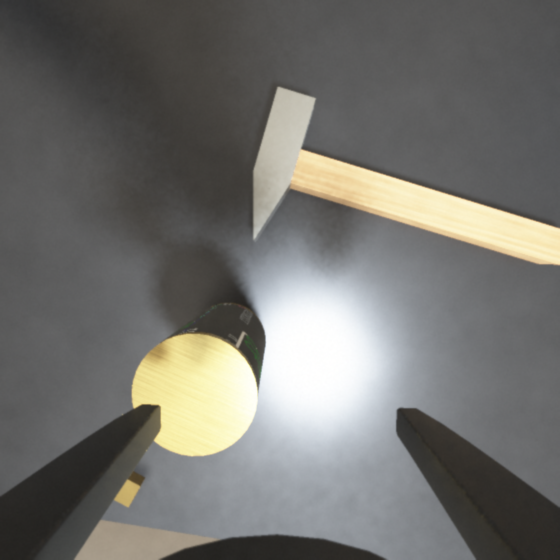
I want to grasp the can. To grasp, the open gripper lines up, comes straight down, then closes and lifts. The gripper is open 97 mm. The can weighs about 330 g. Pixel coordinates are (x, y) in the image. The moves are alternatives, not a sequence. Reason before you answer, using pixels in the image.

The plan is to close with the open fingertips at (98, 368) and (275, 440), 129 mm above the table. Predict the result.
Way in: clear.
Between the pads: nothing. They close 7 mm short of it.
Answer: The fingers miss it, and close on air.

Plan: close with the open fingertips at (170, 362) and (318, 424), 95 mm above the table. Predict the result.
Way in: a finger hits the can at (151, 385).
Answer: A finger hits the can on the way in.

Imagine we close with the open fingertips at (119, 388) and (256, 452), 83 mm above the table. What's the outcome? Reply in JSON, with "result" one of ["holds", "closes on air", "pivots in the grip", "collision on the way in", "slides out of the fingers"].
Way in: clear.
The fingers overlap it by 39 mm from their tips.
They meet a corner or a slope.
That's too steep for friction to hold.
Answer: {"result": "slides out of the fingers"}

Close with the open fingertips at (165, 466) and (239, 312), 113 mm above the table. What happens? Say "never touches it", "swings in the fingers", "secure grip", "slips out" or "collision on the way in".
Way in: clear.
The fingers overlap it by 9 mm from their tips.
Width at the pads: 65 mm
Once gripped, the pads press on it head-on.
Weight: about 330 g
Center of mass: (215, 361), 3 mm horizontally from the middle of where it's gripped
The pads can hold that.
Answer: secure grip

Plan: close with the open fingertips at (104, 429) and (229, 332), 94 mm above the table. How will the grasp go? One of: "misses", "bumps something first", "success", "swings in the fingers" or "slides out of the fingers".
Way in: a finger hits the can at (227, 350).
Answer: bumps something first

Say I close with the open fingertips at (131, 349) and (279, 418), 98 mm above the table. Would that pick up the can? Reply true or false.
Way in: clear.
The fingers overlap it by 24 mm from their tips.
Width at the pads: 65 mm
Once gripped, the pads press on it head-on.
Weight: about 330 g
Center of mass: (215, 361), 2 mm horizontally from the middle of where it's gripped
The pads can hold that.
Answer: true

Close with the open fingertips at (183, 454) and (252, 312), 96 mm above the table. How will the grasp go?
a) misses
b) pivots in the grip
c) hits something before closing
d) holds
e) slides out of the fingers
Way in: clear.
The fingers overlap it by 26 mm from their tips.
Width at the pads: 65 mm
Once gripped, the pads press on it about 5° from head-on.
Weight: about 330 g
Center of mass: (215, 361), 9 mm horizontally from the middle of where it's gripped
The pads can hold that.
Answer: d

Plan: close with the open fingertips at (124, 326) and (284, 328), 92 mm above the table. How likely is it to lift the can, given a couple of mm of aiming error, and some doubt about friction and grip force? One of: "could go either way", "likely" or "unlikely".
Way in: clear.
The fingers overlap it by 30 mm from their tips.
They meet a corner or a slope.
That's too steep for friction to hold.
Answer: unlikely
